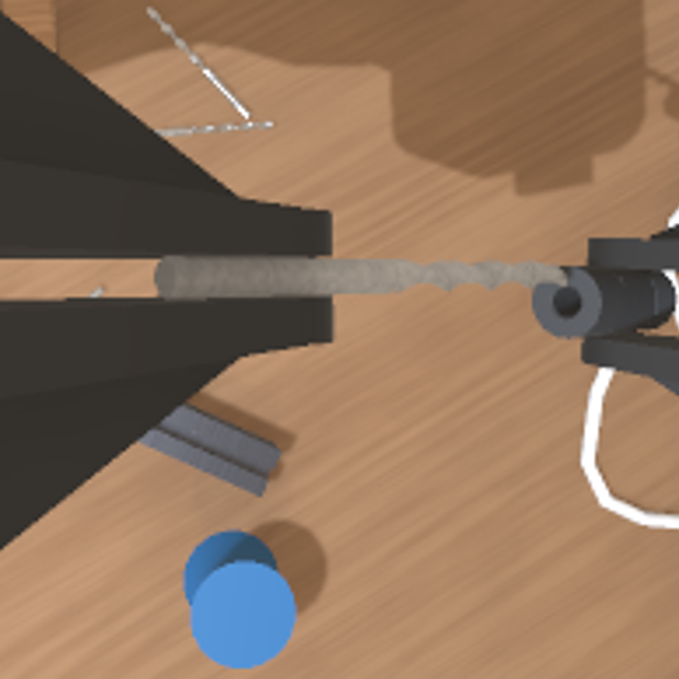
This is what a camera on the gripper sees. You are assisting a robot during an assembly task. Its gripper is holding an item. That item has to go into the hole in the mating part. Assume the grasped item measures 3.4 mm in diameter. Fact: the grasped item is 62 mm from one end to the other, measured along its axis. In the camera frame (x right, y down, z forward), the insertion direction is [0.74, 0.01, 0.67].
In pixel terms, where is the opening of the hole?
(565, 301)

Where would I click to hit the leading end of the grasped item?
(558, 275)

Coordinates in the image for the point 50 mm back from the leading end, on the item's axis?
(273, 277)

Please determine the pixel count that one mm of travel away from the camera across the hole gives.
7.3

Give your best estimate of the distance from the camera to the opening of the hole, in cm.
12.1 cm

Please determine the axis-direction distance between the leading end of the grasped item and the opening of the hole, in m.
0.0041 m

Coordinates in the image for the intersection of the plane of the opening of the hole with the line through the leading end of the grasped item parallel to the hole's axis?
(574, 275)

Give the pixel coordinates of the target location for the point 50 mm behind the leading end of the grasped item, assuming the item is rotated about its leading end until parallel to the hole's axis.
(273, 277)

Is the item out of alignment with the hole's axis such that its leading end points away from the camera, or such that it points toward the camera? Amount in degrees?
0 degrees

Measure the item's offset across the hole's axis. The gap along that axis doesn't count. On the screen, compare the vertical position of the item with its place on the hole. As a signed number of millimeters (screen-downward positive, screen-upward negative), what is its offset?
-3.4 mm

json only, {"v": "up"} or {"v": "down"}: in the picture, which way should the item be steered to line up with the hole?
{"v": "down"}

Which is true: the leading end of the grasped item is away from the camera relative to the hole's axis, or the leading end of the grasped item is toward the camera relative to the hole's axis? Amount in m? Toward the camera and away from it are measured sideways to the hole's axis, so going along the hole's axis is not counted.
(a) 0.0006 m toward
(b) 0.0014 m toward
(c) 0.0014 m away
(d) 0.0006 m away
b

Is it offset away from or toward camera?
Toward

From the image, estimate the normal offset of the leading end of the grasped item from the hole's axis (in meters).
0.0037 m
